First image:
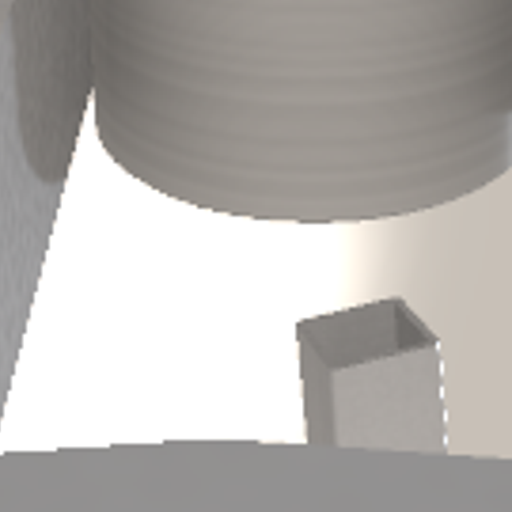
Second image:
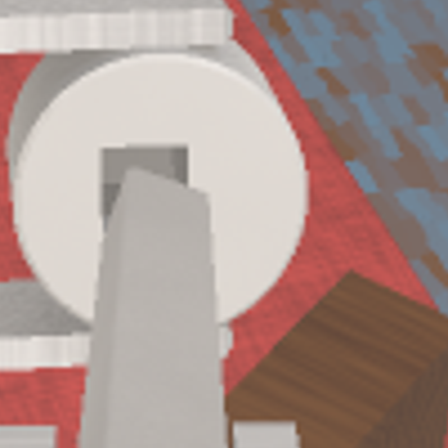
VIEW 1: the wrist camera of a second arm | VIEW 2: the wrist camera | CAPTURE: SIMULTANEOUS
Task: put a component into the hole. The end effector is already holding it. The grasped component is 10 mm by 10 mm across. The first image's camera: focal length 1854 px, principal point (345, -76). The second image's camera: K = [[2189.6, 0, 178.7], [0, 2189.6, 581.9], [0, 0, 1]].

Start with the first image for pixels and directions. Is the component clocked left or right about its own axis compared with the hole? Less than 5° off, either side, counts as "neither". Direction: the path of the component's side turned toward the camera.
right
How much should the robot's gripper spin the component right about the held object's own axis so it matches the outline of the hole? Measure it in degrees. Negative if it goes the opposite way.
-20
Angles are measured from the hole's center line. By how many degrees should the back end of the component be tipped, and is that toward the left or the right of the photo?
5°, toward the left.
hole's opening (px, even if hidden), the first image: (339, 128)
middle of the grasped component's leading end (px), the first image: (366, 332)
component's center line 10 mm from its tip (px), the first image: (375, 436)
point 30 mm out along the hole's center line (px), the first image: (339, 435)
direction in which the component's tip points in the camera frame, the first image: [-0.08, -0.96, -0.26]
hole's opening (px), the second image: (145, 189)
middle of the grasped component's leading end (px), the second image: (155, 220)
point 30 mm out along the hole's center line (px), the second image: (168, 270)
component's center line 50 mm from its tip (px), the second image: (152, 344)
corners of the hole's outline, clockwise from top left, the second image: (100, 147), (188, 144), (189, 229), (102, 233)
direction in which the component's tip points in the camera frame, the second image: [0.00, -0.39, 0.92]
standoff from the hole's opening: 19.2 mm
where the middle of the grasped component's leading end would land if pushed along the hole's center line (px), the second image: (141, 171)
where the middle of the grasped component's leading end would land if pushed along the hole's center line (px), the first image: (367, 131)
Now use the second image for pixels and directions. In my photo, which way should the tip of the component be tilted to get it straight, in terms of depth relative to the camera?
Toward the camera
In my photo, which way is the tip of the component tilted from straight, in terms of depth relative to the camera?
Away from the camera
